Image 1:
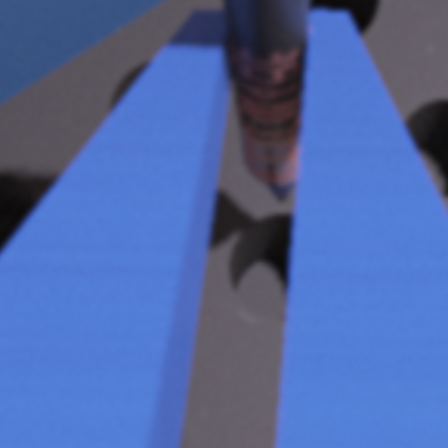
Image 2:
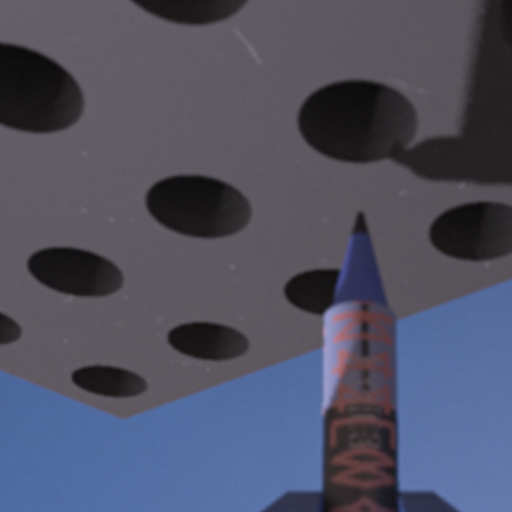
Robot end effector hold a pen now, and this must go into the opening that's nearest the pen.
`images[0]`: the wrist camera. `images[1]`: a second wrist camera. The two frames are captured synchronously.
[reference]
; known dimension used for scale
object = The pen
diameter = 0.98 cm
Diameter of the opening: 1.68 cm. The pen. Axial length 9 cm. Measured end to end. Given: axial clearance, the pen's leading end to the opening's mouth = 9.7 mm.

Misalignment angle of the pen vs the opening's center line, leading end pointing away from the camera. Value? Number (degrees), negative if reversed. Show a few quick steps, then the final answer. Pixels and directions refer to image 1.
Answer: Leading end at (281, 199)
50 mm back along its center line: (268, 36)
If it were straight, that would be at (276, 53)
The difference has a component of 17.1 px farther from the camera
At about 7.66 px/mm, that's 17.1 / 7.66 = 2.2 mm
Its rear end leans asin(2.2 / 50) = 3° that way, so its leading end points closer to the camera
Answer: -3
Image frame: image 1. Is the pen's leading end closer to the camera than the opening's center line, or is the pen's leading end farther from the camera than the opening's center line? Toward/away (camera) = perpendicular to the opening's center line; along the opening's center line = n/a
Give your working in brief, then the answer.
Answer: Image 1: leading end at (281, 199), opening at (284, 265)
Image 2: leading end at (360, 213), opening at (357, 124)
Let g be the gap along the axis, d the offset away from image 1's camera, and s the offset to the right in image 1
s ≈ -0.1 mm
In image 1 it looks 9.6 mm out along the axis: 0.3 g + 0.95 d = 9.6
In image 2 it looks 11.9 mm out along the axis: 0.76 g + 0.65 d + 0.06 s = 11.9
Solving: g = 9.6 mm, d = 7.1 mm
Answer: Farther
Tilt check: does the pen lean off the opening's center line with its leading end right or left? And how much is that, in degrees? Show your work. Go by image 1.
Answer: Leading end at (281, 199)
50 mm back along its center line: (268, 36)
If it were straight, that would be at (276, 53)
The difference has a component of 7.5 px left
At about 8.51 px/mm, that's 7.5 / 8.51 = 0.9 mm
Its rear end leans asin(0.9 / 50) = 1° that way, so its leading end points right
Answer: Right, 1°
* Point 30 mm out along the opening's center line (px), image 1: (282, 196)
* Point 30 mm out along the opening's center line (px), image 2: (352, 314)
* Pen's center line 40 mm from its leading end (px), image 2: (360, 484)
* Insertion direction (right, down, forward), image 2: [0.02, -0.93, 0.37]
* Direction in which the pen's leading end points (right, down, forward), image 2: [0.00, -0.94, 0.33]
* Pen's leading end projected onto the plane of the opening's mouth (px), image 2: (361, 157)
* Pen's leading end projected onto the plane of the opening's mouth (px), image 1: (282, 221)
